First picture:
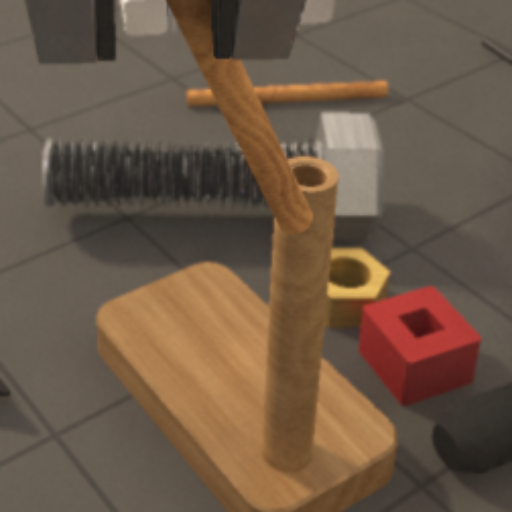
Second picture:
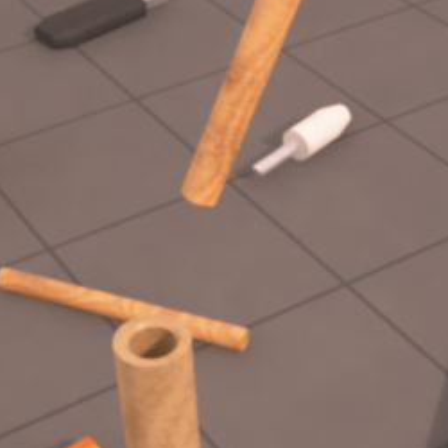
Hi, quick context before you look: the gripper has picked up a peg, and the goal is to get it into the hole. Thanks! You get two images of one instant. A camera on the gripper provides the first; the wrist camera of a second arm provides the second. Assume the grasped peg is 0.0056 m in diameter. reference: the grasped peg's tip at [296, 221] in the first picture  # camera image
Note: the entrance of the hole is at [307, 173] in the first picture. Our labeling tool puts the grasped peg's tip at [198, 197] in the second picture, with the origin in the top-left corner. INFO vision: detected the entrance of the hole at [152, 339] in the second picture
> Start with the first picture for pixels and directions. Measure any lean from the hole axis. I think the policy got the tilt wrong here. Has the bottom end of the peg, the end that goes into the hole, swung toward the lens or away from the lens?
away

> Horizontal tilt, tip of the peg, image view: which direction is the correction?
Left

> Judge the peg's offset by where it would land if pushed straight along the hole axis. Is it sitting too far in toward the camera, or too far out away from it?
Too far in toward the camera

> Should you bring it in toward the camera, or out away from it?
Out away from it
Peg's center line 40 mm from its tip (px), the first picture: [207, 37]
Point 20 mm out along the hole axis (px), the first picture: [315, 78]
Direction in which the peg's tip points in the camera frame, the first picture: [0.38, 0.72, 0.58]
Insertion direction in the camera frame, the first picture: [0.00, 0.88, 0.48]
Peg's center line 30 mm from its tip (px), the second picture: [272, 15]
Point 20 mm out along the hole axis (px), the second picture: [139, 223]
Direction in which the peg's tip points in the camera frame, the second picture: [-0.35, 0.80, 0.48]
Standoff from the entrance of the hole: 7 mm
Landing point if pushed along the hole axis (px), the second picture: [200, 237]
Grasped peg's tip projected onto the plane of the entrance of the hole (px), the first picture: [293, 258]

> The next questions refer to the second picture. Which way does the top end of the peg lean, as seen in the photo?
Right

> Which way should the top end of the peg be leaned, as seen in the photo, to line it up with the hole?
Left

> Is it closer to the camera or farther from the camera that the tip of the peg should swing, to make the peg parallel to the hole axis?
Farther
